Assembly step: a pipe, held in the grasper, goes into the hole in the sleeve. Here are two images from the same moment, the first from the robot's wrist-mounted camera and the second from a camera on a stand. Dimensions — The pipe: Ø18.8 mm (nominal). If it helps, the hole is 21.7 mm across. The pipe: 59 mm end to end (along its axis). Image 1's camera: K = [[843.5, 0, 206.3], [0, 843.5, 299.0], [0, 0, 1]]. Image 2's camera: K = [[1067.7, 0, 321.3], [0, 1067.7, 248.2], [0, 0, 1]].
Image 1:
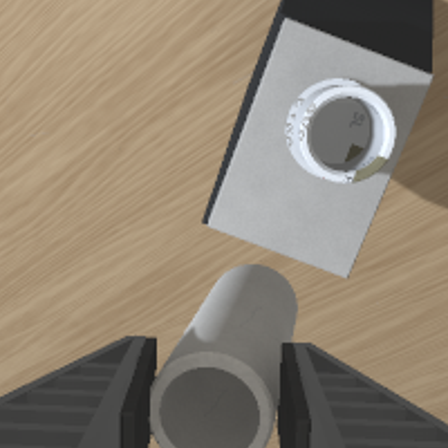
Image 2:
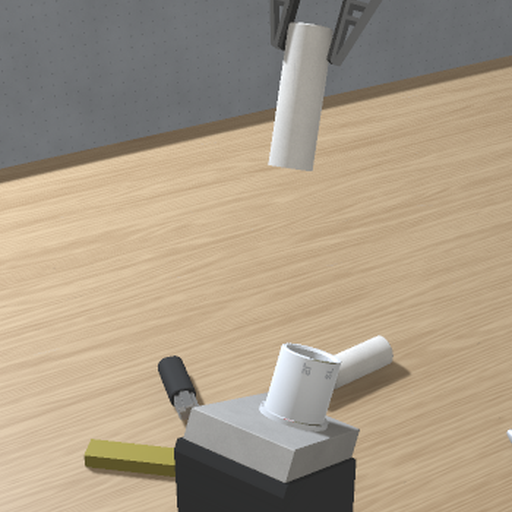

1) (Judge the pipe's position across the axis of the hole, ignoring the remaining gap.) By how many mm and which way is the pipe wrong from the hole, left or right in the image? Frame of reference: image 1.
29 mm left

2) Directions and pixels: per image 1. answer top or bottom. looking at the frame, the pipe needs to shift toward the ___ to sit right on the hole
top

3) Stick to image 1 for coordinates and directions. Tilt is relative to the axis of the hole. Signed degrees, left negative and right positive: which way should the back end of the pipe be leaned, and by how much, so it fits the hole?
+7°
